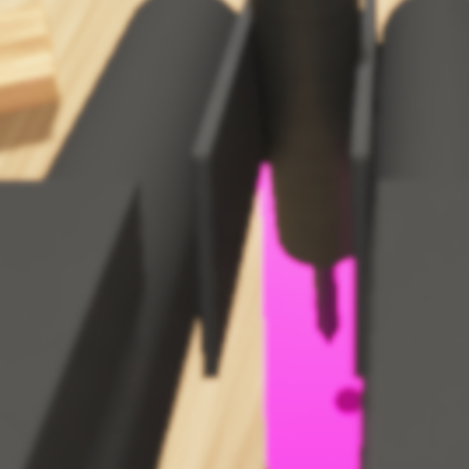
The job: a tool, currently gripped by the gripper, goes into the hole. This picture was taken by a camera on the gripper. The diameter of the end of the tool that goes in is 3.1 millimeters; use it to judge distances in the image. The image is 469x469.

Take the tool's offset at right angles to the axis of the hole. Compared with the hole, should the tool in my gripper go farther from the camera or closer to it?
It should go closer to the camera.
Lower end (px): (329, 344)
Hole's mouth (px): (349, 400)
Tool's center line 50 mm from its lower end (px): (311, 84)
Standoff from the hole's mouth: 9.7 mm
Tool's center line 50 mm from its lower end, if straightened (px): (311, 84)
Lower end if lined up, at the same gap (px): (346, 362)
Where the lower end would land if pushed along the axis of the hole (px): (332, 383)
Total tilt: 0 deg
